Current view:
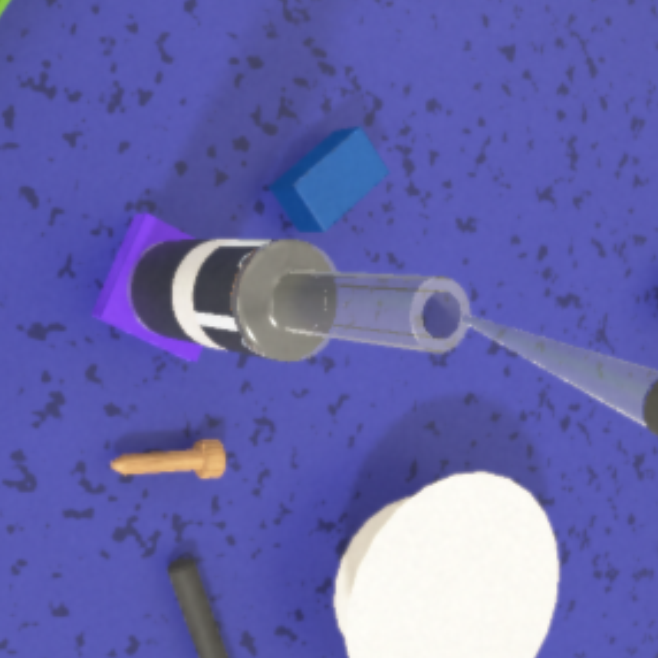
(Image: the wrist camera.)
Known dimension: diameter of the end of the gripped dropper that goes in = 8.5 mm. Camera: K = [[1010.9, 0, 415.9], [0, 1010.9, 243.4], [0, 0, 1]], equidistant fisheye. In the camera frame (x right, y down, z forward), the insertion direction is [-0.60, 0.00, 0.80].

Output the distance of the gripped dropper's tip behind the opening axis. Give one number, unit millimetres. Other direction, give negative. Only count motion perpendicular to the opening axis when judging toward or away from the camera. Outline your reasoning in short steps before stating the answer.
Leading end at (466, 319), opening at (441, 314)
Gap along the axis ≈ 6.7 mm
Pushed straight in, it lands at (443, 316)
Its miss has a component of 2.0 px away from the viewer
Scale that way ≈ 4.11 px/mm
Offset = 2.0 / 4.11 = 0.5 mm
Answer: 0.5

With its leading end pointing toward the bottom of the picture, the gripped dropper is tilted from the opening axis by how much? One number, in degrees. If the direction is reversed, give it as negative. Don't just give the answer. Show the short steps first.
Leading end at (466, 319)
30 mm back along its center line: (566, 361)
If it were straight, that would be at (582, 329)
The difference has a component of 33.3 px toward the bottom of the picture
At about 6.14 px/mm, that's 33.3 / 6.14 = 5.4 mm
Its tail end leans asin(5.4 / 30) = 10° that way, so its leading end points toward the top of the picture
Answer: -10

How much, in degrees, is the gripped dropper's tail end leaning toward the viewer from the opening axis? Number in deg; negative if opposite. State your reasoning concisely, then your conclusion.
If it were straight, the gripped dropper would be seen about 40° from end-on
It's seen about 36° from end-on
Its tail end leans 40 - 36 = 4° toward the viewer, so its leading end points away from the viewer
Answer: 4
